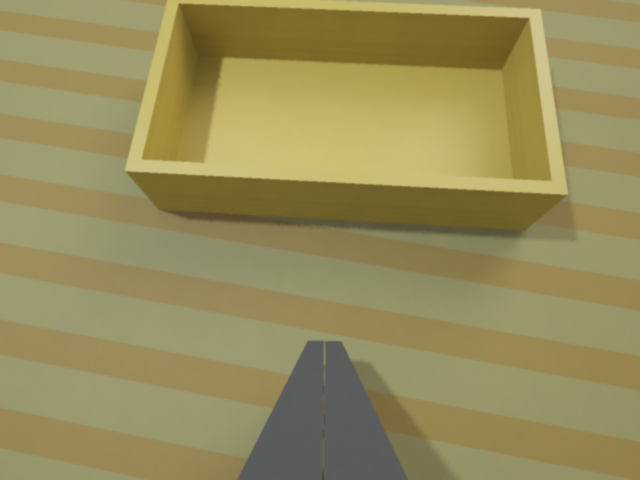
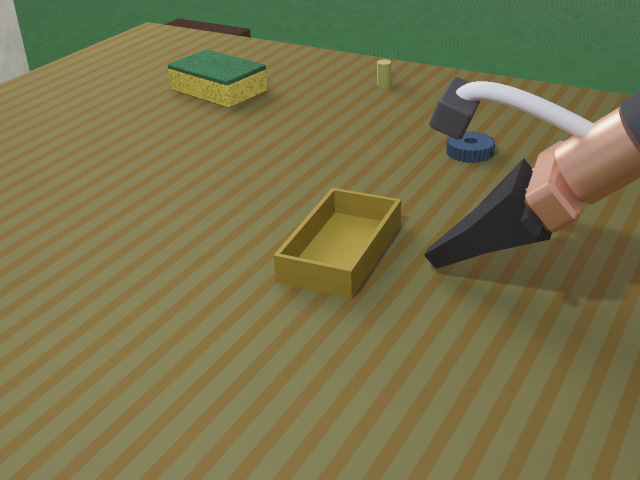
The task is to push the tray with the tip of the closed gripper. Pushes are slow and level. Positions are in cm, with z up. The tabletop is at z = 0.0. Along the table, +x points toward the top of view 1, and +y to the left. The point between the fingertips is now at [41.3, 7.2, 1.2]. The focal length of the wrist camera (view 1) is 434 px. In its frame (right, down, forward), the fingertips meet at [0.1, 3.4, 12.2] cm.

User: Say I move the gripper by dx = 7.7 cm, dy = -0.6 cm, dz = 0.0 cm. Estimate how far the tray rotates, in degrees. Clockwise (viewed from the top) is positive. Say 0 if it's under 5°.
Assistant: 0

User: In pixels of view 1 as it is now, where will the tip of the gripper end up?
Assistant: [342, 129]
